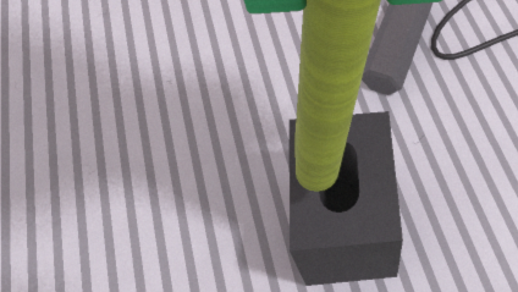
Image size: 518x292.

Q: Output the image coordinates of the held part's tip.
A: (316, 151)

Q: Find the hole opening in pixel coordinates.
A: (338, 174)

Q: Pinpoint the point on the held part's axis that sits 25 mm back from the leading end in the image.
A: (322, 112)

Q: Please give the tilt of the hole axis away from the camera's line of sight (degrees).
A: 20

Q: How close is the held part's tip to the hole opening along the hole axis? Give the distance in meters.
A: 0.0200 m

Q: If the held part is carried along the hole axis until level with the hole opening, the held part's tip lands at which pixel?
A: (321, 176)

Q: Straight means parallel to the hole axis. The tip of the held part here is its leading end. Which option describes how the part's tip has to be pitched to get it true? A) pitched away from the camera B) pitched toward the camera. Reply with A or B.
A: B

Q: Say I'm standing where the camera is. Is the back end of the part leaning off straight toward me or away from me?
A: Toward

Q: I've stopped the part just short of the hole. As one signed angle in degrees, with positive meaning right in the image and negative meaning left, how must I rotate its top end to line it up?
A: -7°

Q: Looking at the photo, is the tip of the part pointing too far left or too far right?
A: It's pointing too far left.

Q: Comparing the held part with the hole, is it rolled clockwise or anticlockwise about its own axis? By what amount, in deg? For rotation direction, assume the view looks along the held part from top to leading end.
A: 0°

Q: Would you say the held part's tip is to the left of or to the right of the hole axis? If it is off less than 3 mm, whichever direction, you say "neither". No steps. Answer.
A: left
